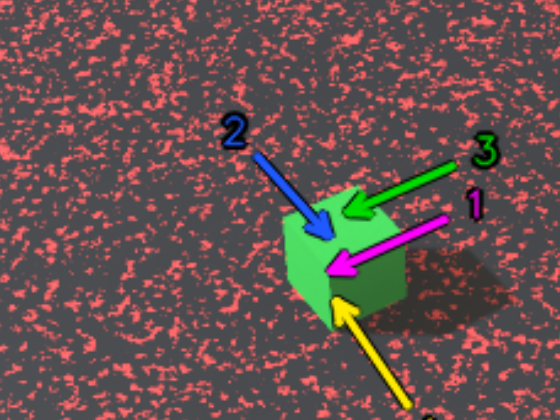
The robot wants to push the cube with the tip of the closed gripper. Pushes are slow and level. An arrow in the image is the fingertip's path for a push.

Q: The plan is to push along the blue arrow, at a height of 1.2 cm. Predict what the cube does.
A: It slides along with almost no turn.
